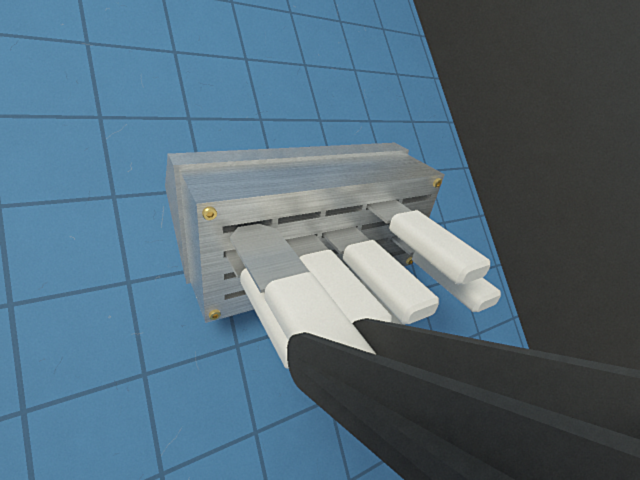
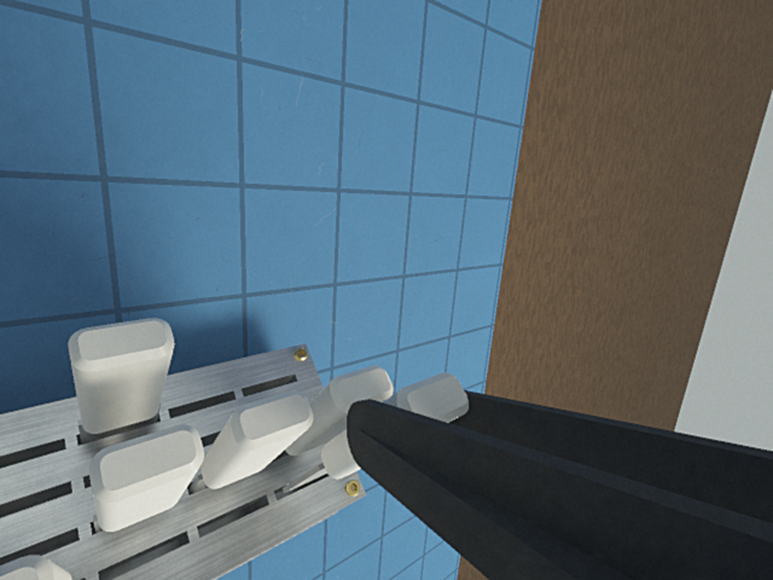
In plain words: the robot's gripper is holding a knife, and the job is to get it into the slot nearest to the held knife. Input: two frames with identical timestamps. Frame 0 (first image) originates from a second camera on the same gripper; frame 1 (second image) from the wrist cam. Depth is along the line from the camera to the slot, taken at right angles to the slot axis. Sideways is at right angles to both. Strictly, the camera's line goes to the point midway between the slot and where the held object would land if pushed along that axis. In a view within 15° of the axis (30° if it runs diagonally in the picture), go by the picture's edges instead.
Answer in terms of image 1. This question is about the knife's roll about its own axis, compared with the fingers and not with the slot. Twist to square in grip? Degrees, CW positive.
+9°

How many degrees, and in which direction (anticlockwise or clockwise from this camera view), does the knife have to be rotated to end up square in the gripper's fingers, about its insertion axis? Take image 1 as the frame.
9°, clockwise

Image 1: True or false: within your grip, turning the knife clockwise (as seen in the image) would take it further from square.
False
